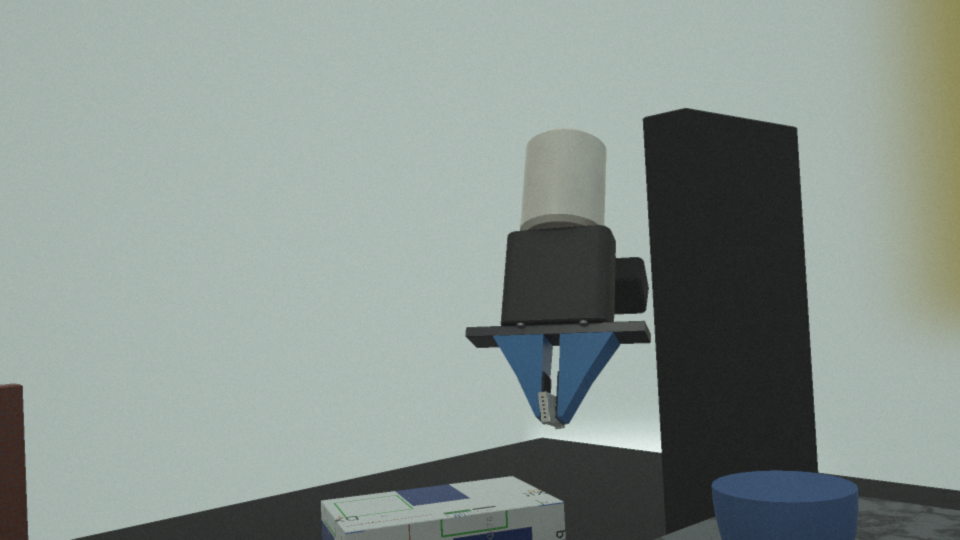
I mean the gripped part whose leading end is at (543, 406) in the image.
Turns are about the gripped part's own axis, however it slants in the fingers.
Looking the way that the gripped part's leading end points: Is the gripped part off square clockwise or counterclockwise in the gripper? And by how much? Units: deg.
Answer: clockwise, 8 deg
